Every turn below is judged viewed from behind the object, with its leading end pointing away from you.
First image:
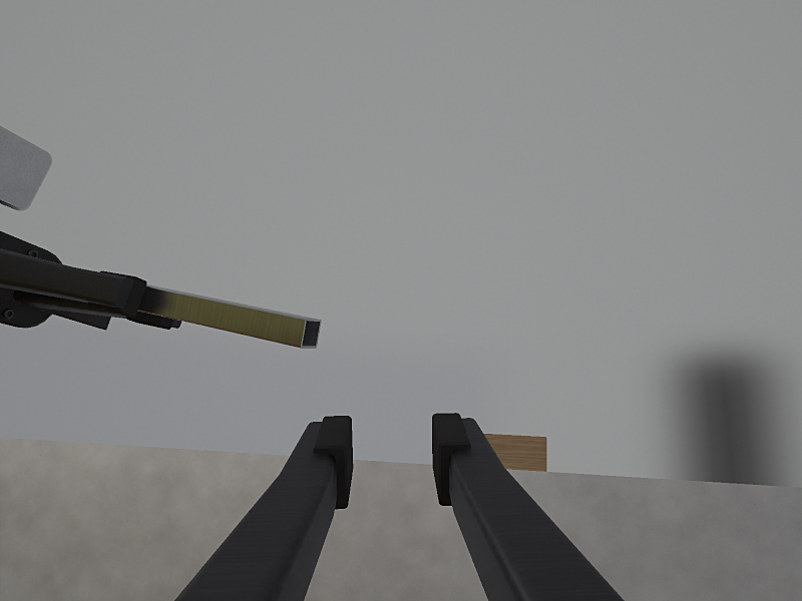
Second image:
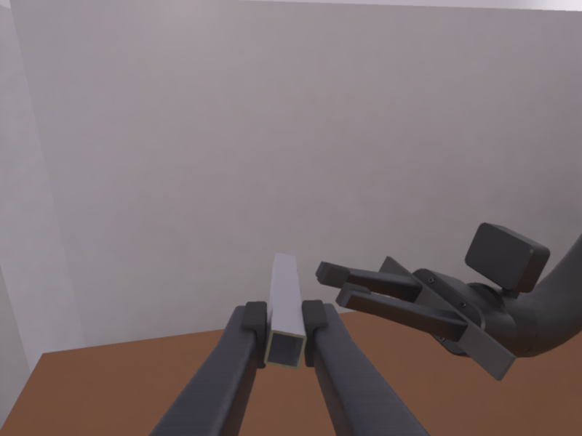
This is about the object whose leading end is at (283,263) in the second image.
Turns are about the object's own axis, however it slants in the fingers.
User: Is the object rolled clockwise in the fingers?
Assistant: Yes
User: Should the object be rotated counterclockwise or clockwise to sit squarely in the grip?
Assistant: Counterclockwise
